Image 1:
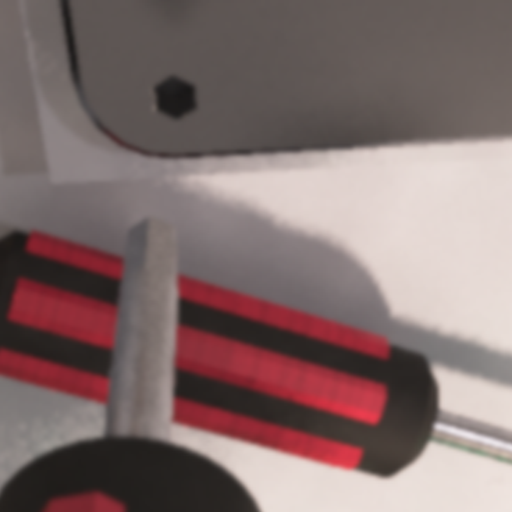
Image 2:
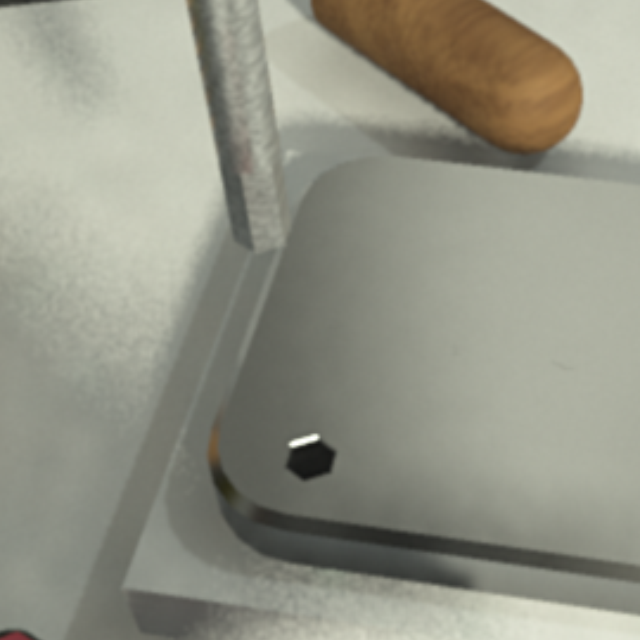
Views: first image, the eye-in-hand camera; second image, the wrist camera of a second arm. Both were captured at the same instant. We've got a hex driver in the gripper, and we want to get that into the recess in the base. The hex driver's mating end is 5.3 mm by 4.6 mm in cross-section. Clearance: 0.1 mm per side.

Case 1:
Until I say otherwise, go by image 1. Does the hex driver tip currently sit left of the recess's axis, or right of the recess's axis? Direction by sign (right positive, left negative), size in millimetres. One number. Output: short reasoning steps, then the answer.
Tip at x=153, y=238, recess at x=174, y=98
Gap along the axis ≈ 34.3 mm
Pushed straight in, it lands at x=164, y=95
Its miss has a component of 10.1 px left
Scale that way ≈ 8.37 px/mm
Offset = 10.1 / 8.37 = 1.2 mm
Final answer: -1.2
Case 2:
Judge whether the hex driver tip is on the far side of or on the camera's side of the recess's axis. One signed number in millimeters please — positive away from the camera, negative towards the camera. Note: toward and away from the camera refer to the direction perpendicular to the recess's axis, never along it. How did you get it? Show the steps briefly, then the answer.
Image 1: tip at x=153, y=238, recess at x=174, y=98
Image 2: tip at x=263, y=234, recess at x=310, y=458
Let g be the gap along the axis, d the offset away from image 1's camera, and s the offset to the right in image 1
s ≈ -1.2 mm
In image 1 it looks 13.5 mm out along the axis: 0.4 g + 0.92 d + 0.01 s = 13.5
In image 2 it looks 20.4 mm out along the axis: 0.57 g - 0.7 d - 0.43 s = 20.4
Solving: g = 34.5 mm, d = -0.3 mm
Final answer: -0.3
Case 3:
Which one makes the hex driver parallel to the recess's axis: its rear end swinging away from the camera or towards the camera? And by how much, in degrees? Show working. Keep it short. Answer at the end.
If it were straight, the hex driver would be seen about 30° from end-on
It's seen about 30° from end-on
Its rear end leans 30 - 30 = 0°
Final answer: 0°
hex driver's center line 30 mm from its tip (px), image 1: x=137, y=425
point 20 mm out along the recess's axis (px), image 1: x=169, y=175
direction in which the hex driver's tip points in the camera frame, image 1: [-0.04, -0.62, 0.78]
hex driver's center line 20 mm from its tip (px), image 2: x=232, y=58
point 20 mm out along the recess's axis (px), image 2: x=291, y=341
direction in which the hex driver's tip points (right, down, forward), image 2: [0.00, 0.65, 0.76]
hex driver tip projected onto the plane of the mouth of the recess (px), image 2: x=301, y=453
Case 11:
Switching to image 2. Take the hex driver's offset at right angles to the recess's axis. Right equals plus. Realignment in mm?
0.9 mm
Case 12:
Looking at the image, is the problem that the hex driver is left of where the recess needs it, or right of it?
It's left of it.
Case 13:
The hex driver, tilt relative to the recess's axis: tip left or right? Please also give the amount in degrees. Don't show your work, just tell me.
0°
